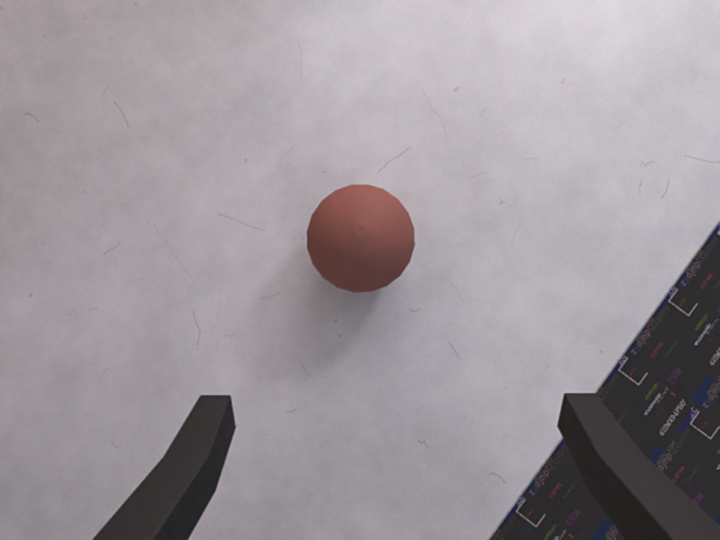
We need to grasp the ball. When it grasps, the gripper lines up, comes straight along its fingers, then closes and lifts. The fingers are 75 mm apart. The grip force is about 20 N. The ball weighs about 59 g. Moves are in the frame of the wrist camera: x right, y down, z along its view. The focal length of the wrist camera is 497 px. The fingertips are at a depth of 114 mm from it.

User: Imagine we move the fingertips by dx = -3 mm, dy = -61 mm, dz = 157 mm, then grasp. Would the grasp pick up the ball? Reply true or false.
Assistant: true

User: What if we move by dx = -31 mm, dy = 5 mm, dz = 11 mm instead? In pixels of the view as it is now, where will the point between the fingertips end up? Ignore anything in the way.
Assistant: [268, 419]

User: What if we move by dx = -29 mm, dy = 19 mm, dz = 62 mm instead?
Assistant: [302, 414]
